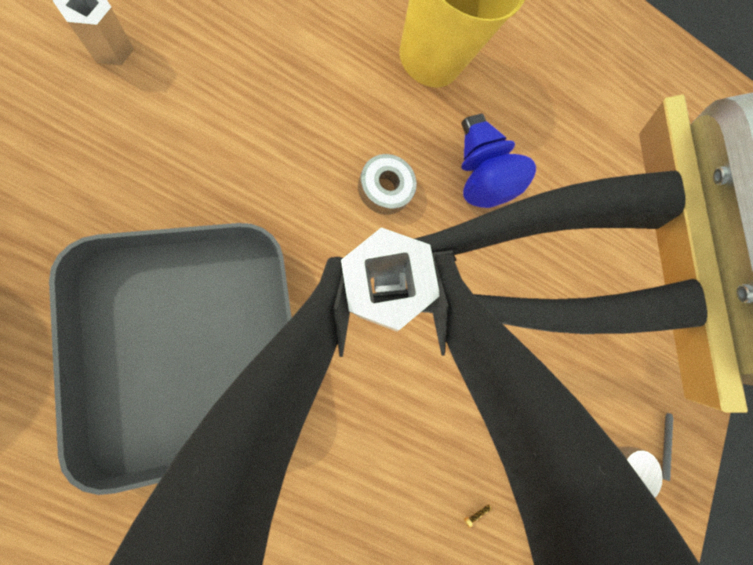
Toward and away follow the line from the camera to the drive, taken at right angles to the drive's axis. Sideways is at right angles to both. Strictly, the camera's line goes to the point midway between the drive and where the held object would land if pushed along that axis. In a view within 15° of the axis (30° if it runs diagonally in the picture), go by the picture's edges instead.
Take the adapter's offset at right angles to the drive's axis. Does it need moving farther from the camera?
Yes.
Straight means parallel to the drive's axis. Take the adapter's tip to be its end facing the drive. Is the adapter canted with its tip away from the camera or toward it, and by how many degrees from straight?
Tip away from the camera, 12°
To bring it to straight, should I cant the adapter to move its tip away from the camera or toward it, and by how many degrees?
Tip toward the camera, 12°
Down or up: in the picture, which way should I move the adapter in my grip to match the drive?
up
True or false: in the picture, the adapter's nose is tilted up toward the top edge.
False
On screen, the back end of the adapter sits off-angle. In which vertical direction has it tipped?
Up
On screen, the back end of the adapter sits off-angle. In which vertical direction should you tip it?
Down
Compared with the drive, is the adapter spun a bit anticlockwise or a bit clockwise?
anticlockwise
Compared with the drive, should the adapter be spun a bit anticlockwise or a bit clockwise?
clockwise
